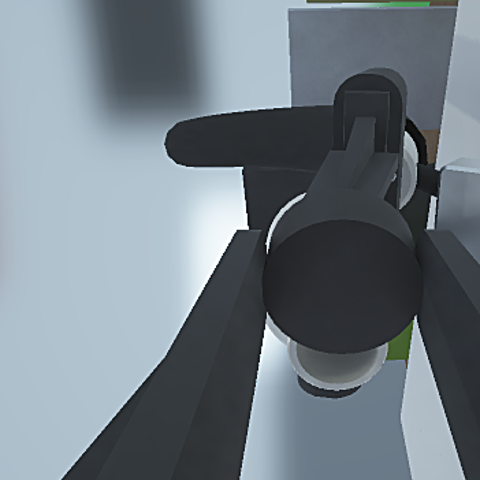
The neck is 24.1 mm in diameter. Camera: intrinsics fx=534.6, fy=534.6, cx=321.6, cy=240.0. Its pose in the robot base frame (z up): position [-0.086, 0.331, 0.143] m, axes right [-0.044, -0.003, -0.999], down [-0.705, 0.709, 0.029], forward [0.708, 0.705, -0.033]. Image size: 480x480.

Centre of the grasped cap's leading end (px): [341, 254]
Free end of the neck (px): [337, 348]
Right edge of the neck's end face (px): [386, 343]
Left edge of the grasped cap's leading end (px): [270, 259]
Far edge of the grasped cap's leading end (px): [347, 312]
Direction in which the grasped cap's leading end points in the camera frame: [0.02, -0.49, 0.87]
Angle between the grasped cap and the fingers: 8 degrees
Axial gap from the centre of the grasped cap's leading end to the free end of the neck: 9 mm
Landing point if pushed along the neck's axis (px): [339, 238]

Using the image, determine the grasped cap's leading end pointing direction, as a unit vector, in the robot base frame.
[0.96, 0.27, -0.06]

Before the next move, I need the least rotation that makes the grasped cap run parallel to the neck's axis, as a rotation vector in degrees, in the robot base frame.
[1, -2, 9]

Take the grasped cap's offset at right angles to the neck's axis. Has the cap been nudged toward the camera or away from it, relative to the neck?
Toward it

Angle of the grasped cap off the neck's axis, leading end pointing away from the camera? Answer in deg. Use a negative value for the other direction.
-9

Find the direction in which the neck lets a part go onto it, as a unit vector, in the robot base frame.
[0.91, 0.42, -0.02]

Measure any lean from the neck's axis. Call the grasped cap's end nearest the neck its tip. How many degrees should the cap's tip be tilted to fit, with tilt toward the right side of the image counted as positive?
-3°

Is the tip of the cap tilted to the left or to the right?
The tip is tilted to the right.
